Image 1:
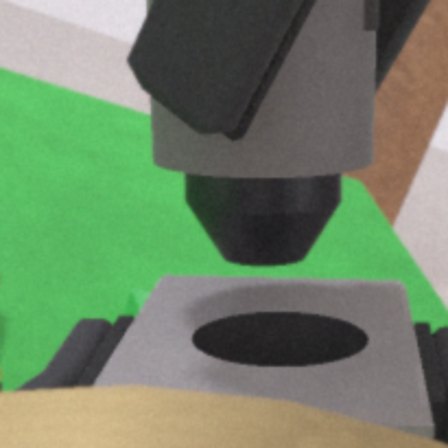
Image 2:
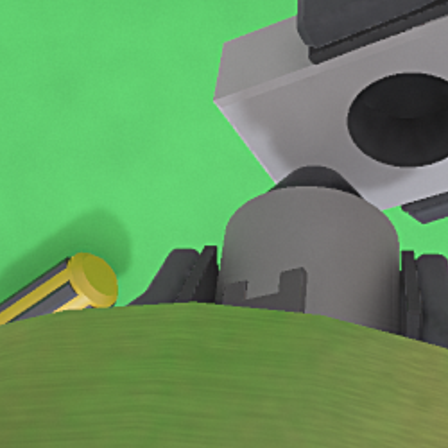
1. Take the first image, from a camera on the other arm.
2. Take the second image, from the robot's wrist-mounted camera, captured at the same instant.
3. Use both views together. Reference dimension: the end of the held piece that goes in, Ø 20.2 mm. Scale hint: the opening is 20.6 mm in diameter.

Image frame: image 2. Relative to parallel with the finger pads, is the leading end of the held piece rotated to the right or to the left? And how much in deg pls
0°
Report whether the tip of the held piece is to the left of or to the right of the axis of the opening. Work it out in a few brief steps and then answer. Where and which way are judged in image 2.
Leading end at (316, 188), opening at (410, 122)
Gap along the axis ≈ 4.9 mm
Pushed straight in, it lands at (317, 167)
Its miss has a component of 91.6 px to the left
Scale that way ≈ 5.99 px/mm
Offset = 91.6 / 5.99 = 15.3 mm
Answer: Left
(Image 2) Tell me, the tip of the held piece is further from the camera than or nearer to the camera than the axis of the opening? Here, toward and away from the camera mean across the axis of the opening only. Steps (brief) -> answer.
Image 2: leading end at (316, 188), opening at (410, 122)
Image 1: leading end at (264, 256), opening at (280, 337)
Let g be the gap along the axis, d the offset away from image 2's camera, and s the offset to the right in image 2
s ≈ -15.3 mm
In image 2 it looks 10.3 mm out along the axis: 0.67 g + 0.74 d + 0.06 s = 10.3
In image 1 it looks 10.5 mm out along the axis: 0.95 g + 0.15 d - 0.27 s = 10.5
Solving: g = 5.0 mm, d = 10.6 mm
Answer: Further
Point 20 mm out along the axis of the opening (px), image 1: (281, 163)
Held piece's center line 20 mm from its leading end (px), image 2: (309, 283)
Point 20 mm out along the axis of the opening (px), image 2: (412, 214)
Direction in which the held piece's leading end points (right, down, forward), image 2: [0.02, -0.79, 0.62]
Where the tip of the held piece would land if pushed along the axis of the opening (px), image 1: (264, 293)
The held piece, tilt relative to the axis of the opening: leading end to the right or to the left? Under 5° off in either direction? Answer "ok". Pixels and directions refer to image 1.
ok
